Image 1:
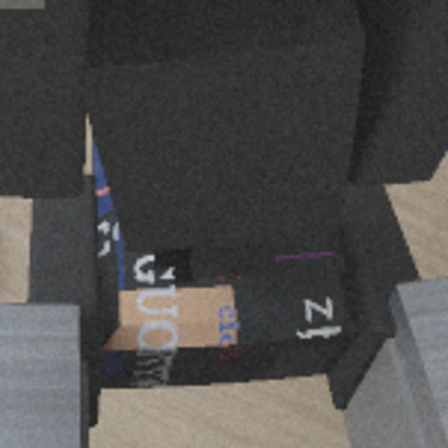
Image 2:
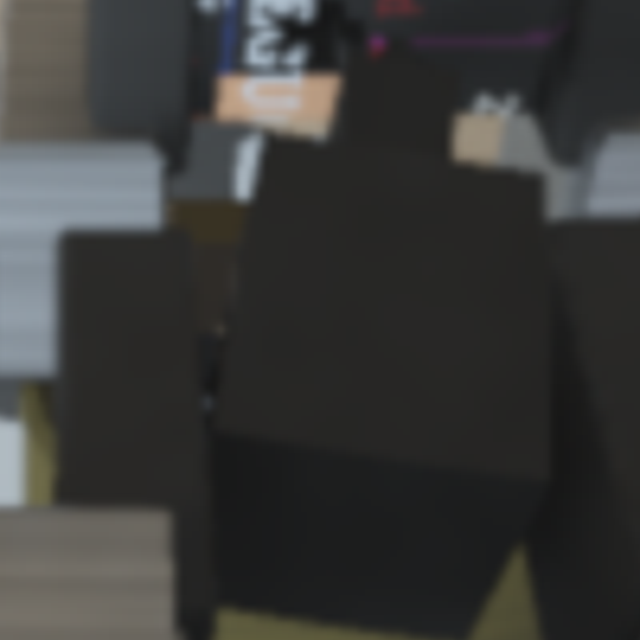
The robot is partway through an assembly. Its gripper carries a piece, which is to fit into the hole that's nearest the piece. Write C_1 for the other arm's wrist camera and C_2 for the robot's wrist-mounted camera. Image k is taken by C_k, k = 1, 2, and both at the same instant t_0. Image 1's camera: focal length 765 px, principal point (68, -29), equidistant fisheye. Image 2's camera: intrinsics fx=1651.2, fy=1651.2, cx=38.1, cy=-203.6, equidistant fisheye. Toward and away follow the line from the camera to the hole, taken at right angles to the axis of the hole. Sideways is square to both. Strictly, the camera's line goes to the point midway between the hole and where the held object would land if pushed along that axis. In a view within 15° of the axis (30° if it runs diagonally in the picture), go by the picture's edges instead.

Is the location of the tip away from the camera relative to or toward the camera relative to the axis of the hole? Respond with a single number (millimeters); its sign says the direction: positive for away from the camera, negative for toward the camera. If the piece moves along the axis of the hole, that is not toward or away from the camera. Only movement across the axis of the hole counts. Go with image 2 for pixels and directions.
3

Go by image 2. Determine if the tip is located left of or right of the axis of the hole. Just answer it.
right

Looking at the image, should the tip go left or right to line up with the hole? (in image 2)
left

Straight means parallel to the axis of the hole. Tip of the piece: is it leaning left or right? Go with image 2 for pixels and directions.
Right.
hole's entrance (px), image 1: (184, 256)
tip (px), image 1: (231, 252)
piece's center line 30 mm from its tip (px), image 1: (220, 90)
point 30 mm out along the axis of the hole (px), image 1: (222, 92)
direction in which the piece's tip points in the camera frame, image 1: [0.19, 0.75, 0.63]
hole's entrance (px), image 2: (325, 33)
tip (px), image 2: (391, 67)
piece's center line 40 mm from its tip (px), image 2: (356, 484)
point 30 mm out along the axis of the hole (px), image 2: (378, 319)
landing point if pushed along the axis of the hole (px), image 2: (386, 45)
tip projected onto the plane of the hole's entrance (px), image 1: (227, 264)

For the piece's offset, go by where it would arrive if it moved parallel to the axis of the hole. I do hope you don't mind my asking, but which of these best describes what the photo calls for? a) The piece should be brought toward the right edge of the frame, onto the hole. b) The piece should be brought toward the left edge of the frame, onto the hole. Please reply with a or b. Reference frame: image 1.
b
